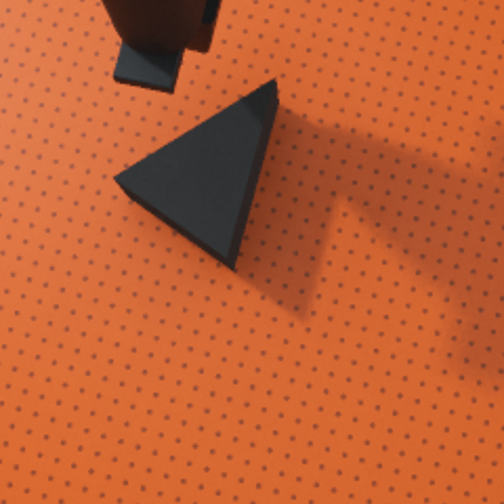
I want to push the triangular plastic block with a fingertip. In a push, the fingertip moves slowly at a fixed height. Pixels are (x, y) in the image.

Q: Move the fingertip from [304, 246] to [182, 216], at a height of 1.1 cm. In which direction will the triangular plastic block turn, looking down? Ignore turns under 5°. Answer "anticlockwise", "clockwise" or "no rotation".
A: clockwise
